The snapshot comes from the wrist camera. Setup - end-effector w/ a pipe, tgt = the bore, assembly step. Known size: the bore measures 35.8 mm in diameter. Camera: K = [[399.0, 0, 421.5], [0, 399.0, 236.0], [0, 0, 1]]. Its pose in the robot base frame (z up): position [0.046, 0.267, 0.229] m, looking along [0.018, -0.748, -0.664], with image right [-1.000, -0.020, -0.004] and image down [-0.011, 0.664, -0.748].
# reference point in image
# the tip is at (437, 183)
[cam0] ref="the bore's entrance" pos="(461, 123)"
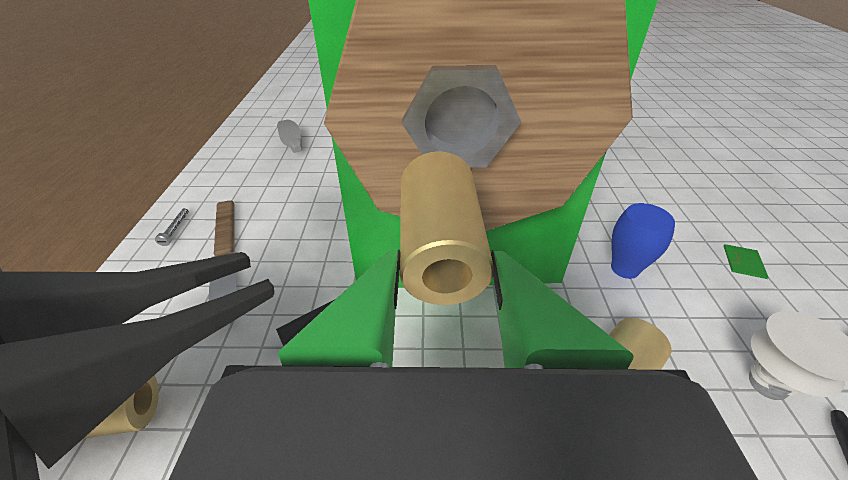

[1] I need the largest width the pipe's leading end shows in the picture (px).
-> 72 px

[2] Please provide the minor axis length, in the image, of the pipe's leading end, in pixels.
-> 60 px

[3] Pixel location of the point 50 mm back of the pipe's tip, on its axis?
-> (445, 262)

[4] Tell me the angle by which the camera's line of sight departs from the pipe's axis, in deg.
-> 34°

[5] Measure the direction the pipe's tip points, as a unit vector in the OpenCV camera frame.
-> [-0.03, -0.66, 0.75]

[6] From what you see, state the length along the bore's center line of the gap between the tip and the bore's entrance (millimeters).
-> 29 mm

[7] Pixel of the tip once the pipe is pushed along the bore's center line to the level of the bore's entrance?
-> (433, 151)

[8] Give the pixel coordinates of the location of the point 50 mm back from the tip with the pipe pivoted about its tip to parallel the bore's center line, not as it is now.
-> (445, 262)

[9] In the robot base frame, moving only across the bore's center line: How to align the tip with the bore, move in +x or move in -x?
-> -x

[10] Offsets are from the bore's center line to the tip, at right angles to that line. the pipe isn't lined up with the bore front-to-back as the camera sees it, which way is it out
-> back, away from the camera

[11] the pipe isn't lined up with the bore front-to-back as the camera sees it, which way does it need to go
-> forward, toward the camera

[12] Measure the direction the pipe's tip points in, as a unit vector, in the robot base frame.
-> [0.05, -1.00, 0.00]

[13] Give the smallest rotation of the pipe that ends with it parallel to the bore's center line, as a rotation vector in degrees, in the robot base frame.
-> [0, 0, 0]

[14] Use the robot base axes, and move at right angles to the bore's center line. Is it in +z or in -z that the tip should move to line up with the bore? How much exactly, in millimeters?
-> +z, 15 mm

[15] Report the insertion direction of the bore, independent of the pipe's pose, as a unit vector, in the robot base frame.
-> [0.05, -1.00, 0.00]
